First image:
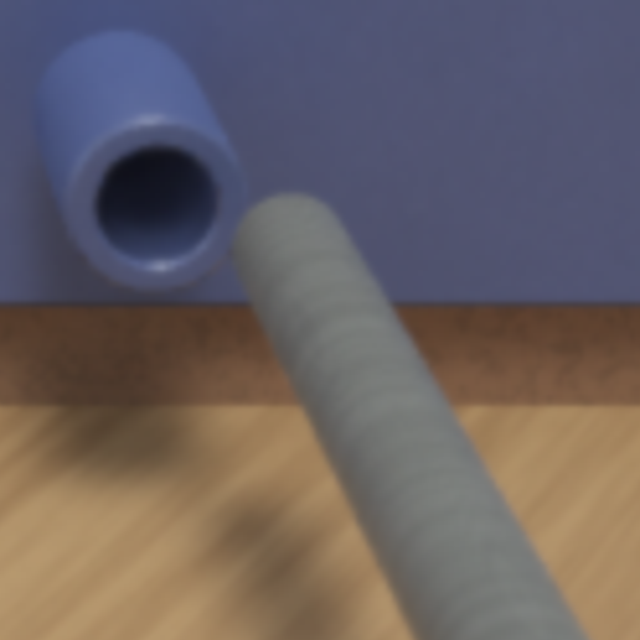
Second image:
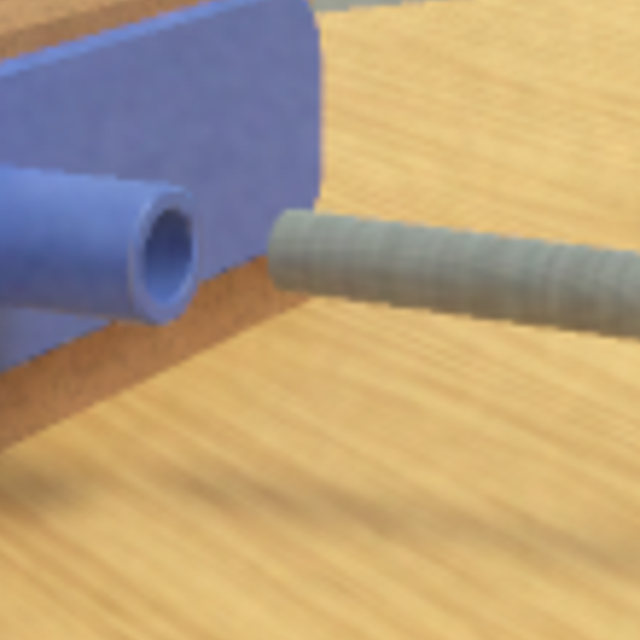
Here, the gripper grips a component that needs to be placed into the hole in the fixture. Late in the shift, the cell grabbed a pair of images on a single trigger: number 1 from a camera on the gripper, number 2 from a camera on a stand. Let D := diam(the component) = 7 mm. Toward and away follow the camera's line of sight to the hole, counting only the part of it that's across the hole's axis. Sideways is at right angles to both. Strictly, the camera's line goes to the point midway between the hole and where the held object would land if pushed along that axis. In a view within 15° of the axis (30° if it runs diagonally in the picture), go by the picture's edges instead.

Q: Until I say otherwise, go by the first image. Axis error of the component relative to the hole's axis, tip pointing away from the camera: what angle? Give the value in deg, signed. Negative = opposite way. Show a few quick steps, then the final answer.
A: If it were straight, the component would be seen about 21° from end-on
It's seen about 22° from end-on
Its tail end leans 22 - 21 = 1° away from the camera, so its tip points towards the camera
Final answer: -1
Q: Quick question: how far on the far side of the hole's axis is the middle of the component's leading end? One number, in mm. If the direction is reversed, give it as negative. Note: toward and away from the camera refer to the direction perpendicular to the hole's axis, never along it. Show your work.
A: The first image: tip at (289, 249), hole at (157, 207)
The second image: tip at (288, 250), hole at (170, 256)
Let g be the gap along the axis, d the offset away from the first image's camera, and s the offset to the right in the first image
s ≈ 6.2 mm
In the first image it looks 5.4 mm out along the axis: 0.33 g + 0.94 d - 0.04 s = 5.4
In the second image it looks 9.6 mm out along the axis: 0.85 g + 0.36 d + 0.38 s = 9.6
Solving: g = 7.0 mm, d = 3.5 mm
Final answer: +3.5
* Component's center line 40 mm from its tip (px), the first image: (436, 523)
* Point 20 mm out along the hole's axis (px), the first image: (204, 316)
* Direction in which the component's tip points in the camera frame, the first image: [-0.01, -0.26, 0.97]
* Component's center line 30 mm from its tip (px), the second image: (622, 294)
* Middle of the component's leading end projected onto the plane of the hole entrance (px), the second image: (215, 241)
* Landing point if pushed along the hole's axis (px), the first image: (269, 212)
